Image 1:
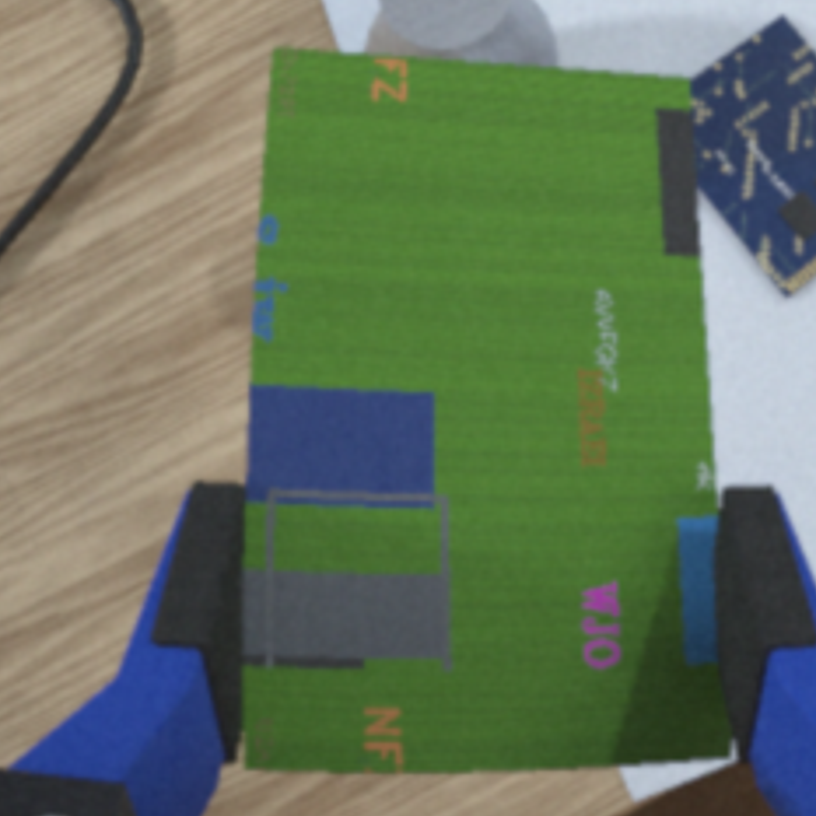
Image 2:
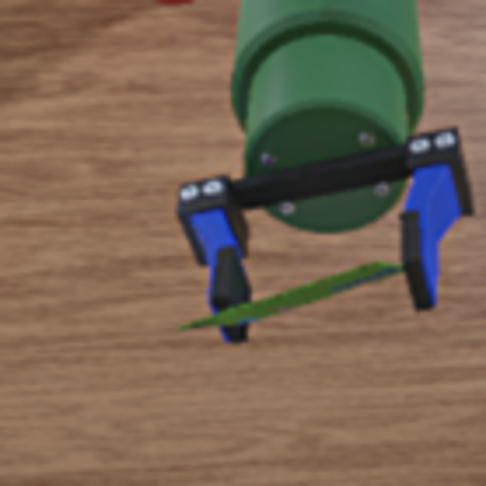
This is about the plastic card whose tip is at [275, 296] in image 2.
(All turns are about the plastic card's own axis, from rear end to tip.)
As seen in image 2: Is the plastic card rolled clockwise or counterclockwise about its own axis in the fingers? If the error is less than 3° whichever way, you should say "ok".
counterclockwise

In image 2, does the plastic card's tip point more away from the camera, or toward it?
toward

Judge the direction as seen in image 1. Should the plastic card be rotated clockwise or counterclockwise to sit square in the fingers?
counterclockwise
